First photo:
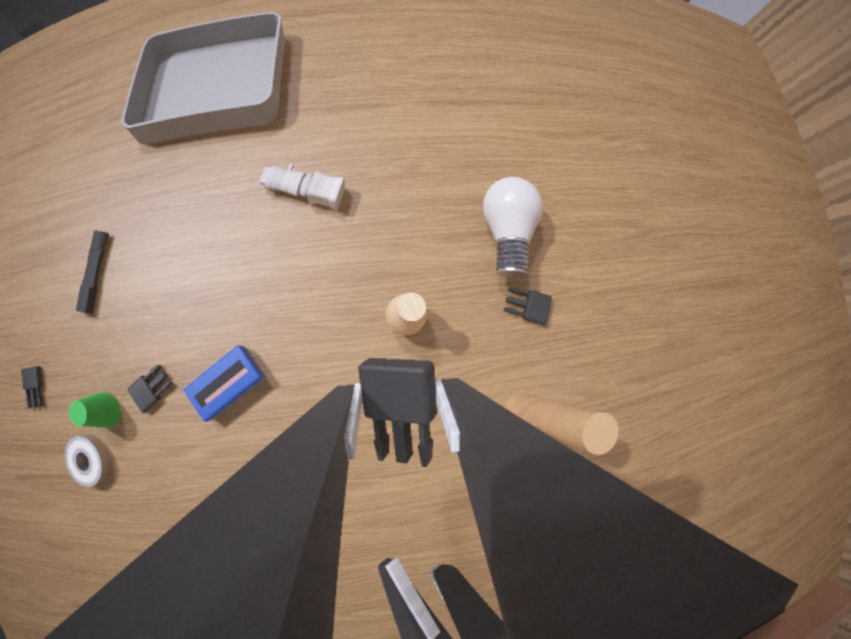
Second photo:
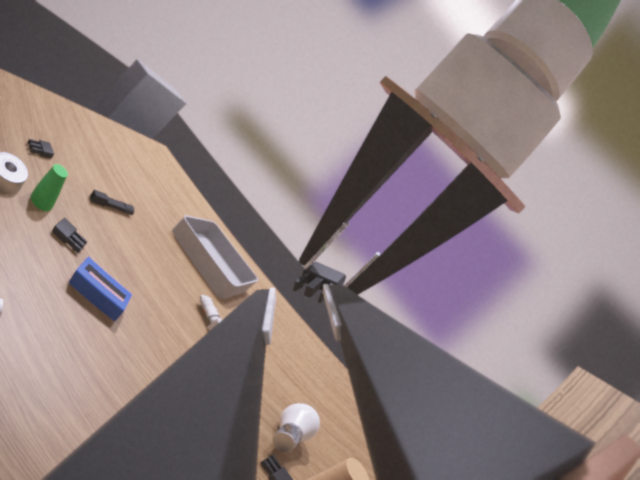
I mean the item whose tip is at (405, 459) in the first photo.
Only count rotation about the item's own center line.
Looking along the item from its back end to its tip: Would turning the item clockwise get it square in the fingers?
no
